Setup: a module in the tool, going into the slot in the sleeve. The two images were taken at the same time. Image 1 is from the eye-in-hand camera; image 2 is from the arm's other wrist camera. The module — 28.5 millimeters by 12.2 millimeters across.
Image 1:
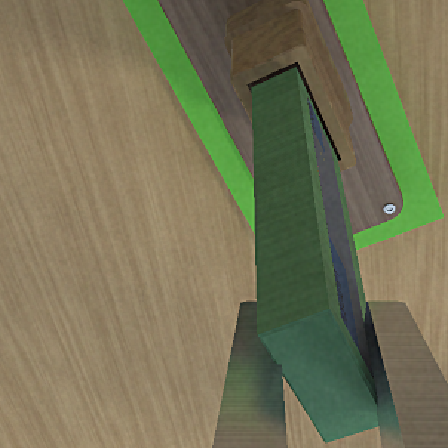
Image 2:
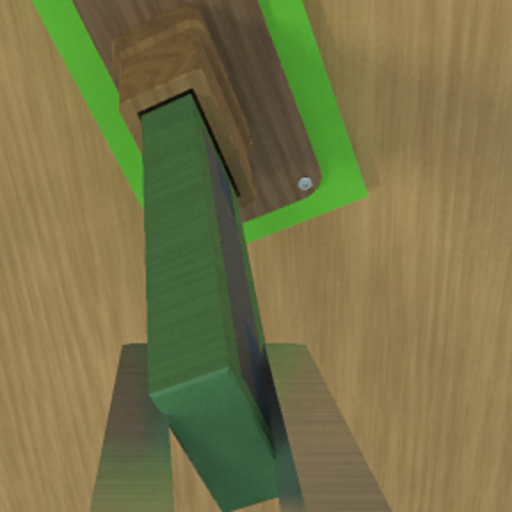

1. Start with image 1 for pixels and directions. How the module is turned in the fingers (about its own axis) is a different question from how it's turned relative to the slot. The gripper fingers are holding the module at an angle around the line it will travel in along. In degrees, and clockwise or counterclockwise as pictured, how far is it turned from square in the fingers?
26 degrees, counterclockwise
